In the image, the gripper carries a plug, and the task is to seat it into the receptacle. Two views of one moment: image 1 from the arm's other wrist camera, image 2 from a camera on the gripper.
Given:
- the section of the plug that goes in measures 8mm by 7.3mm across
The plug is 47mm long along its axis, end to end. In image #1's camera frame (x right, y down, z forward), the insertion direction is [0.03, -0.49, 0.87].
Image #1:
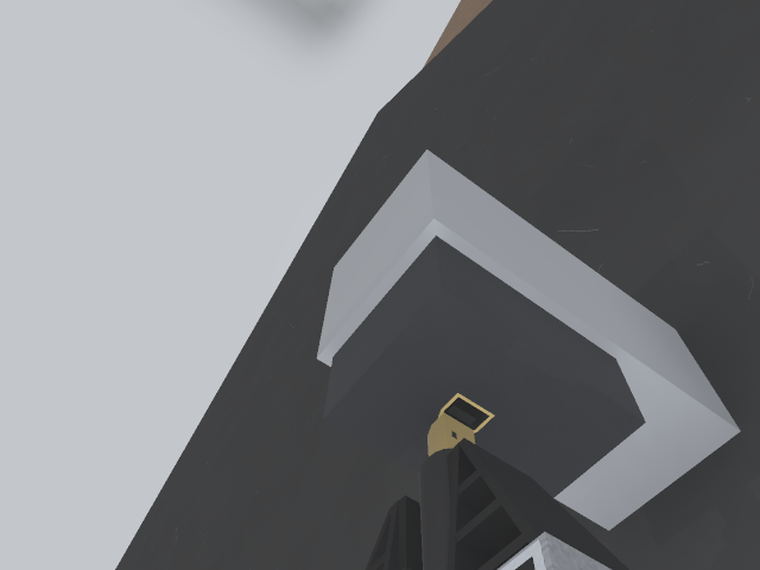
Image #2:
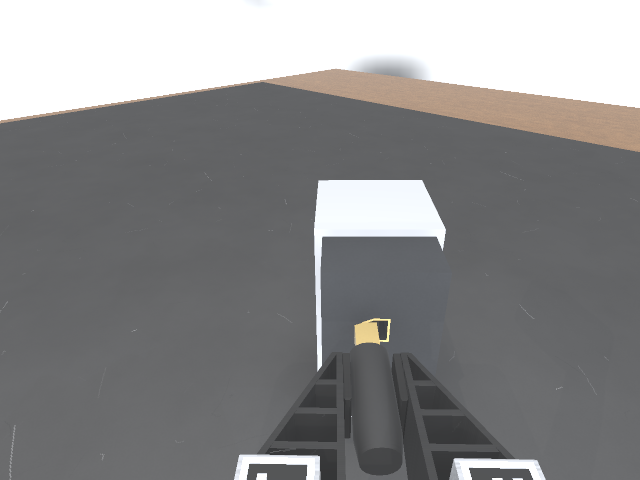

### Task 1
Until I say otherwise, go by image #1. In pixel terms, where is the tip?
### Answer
(447, 431)

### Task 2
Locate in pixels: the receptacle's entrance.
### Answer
(462, 417)

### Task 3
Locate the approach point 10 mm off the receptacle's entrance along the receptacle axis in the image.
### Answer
(466, 450)

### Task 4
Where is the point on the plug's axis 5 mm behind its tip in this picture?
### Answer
(449, 447)

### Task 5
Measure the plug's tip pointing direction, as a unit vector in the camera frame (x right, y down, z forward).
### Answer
[0.02, -0.48, 0.88]

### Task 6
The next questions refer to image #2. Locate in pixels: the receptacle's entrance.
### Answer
(375, 330)

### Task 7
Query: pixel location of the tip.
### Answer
(365, 331)

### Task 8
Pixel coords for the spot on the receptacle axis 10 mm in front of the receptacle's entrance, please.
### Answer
(378, 351)

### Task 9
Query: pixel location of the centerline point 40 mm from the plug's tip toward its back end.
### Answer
(377, 436)

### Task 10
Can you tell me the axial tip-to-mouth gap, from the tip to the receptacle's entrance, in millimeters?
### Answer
2 mm

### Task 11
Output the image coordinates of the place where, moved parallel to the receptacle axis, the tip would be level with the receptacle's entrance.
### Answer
(364, 327)

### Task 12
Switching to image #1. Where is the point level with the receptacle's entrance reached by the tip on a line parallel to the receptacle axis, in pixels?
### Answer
(447, 426)

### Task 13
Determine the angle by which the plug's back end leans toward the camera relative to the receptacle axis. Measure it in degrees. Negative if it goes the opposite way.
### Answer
1

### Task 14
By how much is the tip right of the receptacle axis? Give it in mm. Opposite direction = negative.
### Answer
-3

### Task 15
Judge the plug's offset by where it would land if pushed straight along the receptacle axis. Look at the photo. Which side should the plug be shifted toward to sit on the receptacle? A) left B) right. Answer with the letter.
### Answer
B

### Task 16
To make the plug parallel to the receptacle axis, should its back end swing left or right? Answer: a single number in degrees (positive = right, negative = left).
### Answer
-1

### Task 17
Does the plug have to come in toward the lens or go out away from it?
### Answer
in

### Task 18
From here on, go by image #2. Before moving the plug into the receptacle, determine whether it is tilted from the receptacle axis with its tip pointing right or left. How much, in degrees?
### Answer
left, 1°
